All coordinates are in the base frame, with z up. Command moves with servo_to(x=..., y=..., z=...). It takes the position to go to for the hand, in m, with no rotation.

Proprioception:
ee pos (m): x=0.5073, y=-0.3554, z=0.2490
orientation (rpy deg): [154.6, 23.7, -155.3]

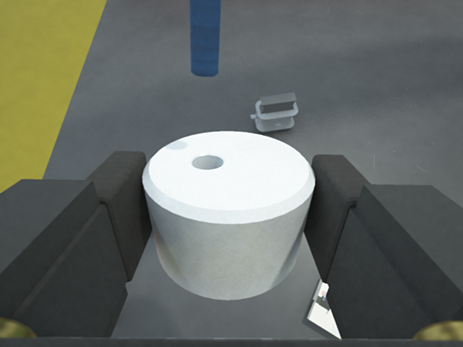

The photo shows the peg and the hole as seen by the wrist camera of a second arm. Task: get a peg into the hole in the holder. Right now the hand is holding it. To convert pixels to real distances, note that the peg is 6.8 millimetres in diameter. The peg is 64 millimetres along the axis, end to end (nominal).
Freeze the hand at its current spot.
servo_to(x=0.5073, y=-0.3554, z=0.2490)
